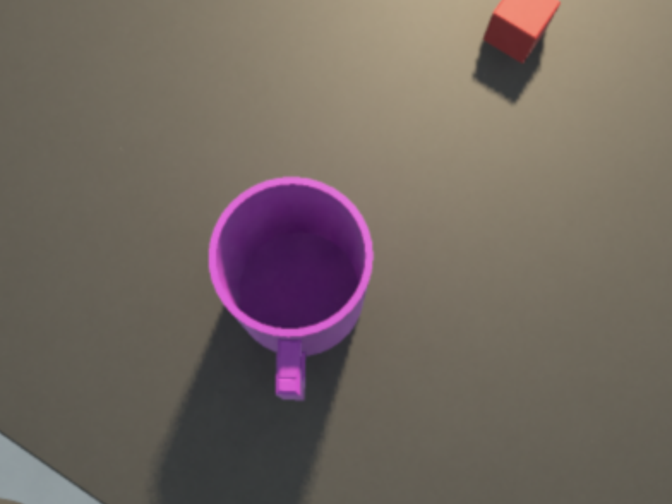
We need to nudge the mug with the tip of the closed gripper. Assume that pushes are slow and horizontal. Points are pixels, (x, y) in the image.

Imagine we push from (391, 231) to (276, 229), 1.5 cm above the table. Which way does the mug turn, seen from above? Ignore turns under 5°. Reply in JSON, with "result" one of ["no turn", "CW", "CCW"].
{"result": "CCW"}
